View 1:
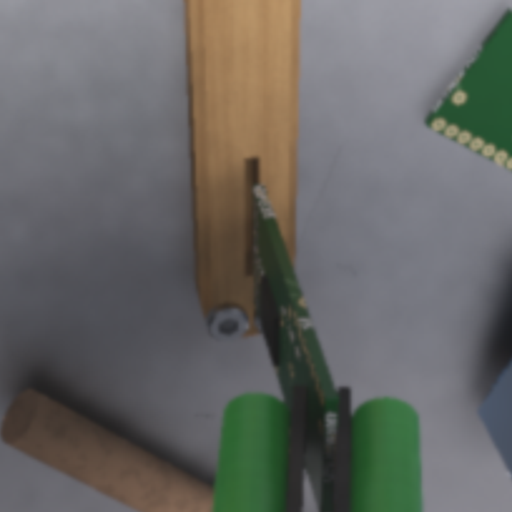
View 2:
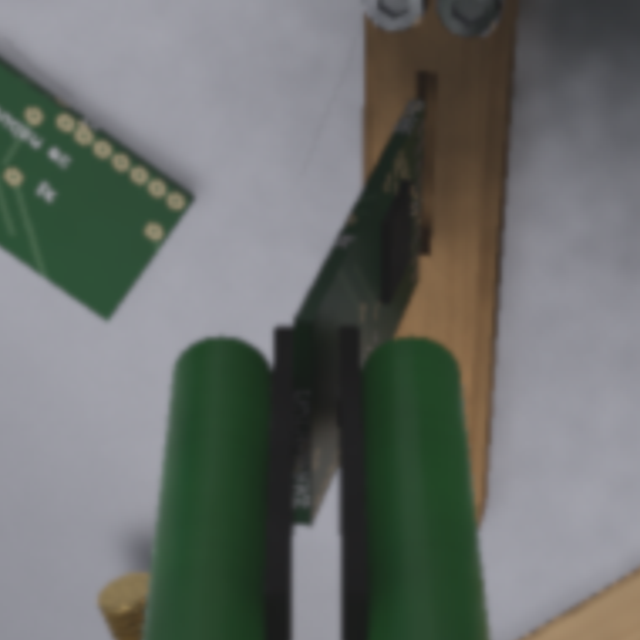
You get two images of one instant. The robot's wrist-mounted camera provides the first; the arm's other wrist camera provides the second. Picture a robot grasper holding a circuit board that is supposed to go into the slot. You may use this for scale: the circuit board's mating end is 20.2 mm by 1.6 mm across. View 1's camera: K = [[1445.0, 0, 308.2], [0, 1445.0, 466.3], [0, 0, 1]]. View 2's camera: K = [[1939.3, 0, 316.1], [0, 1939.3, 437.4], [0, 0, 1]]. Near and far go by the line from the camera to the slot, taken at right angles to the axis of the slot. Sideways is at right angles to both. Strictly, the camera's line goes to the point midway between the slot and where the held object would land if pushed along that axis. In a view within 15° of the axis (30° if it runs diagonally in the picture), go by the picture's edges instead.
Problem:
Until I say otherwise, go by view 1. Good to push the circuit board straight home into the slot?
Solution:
Yes. It's lined up and straight, so guide it straight in.
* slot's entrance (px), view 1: [252, 218]
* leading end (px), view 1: [258, 243]
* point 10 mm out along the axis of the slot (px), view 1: [265, 259]
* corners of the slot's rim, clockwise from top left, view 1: [244, 157], [260, 156], [260, 275], [245, 276]
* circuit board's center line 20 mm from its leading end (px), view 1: [287, 332]
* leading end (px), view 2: [414, 192]
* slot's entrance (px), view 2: [423, 166]
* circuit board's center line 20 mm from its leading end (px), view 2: [370, 285]
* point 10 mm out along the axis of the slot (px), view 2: [403, 208]
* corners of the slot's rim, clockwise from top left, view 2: [416, 70], [438, 72], [431, 256], [410, 254]
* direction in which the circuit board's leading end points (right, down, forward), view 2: [0.25, -0.54, 0.81]
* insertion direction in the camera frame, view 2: [0.24, -0.54, 0.81]
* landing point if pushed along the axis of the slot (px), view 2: [426, 166]
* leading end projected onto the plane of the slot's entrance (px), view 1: [250, 218]
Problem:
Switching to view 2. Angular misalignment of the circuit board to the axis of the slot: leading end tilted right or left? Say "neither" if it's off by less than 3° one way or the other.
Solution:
neither
